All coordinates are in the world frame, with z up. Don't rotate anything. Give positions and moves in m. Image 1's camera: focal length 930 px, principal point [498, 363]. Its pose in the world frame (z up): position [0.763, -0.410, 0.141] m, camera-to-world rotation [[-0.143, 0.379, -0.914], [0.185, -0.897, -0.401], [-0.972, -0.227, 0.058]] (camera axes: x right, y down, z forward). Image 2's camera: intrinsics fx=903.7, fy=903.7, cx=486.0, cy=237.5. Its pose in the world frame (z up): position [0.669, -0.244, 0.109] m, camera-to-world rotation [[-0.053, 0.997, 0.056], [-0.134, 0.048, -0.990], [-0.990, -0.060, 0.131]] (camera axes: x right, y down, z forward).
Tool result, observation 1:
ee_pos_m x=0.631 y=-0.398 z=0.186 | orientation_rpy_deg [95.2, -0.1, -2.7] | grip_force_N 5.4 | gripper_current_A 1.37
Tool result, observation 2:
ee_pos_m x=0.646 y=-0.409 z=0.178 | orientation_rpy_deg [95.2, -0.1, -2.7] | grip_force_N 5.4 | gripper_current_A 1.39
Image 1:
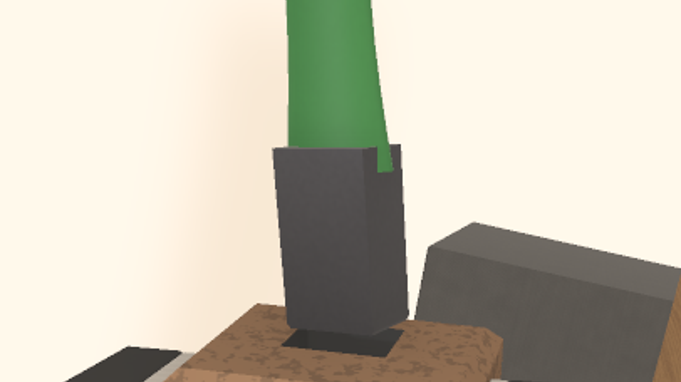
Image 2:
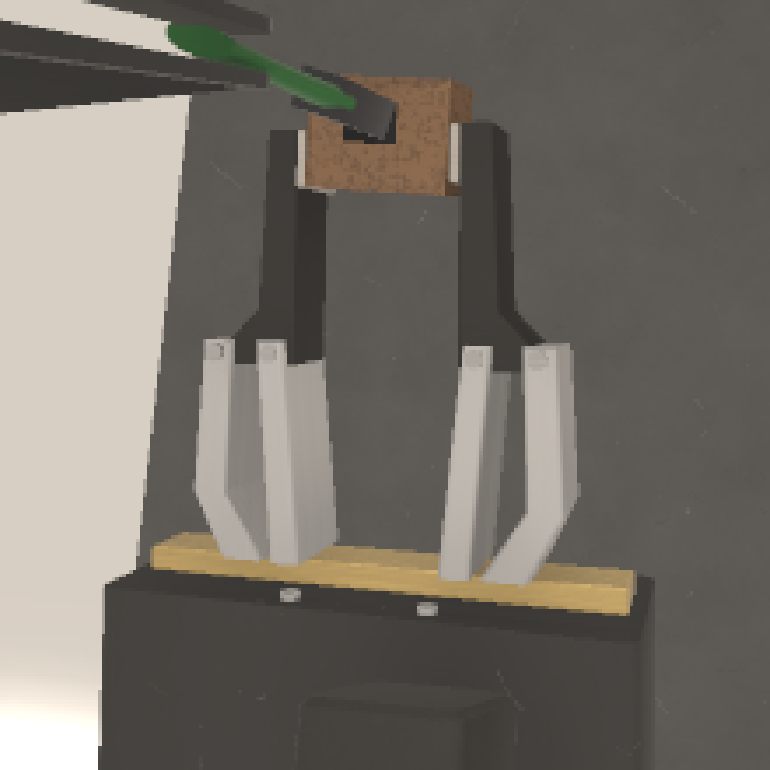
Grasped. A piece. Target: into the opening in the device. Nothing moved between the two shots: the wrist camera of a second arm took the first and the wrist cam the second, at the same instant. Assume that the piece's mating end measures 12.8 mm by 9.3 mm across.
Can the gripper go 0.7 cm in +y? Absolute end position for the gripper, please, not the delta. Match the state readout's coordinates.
x=0.646 y=-0.402 z=0.178
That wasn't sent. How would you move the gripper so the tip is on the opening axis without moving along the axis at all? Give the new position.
x=0.648 y=-0.409 z=0.178
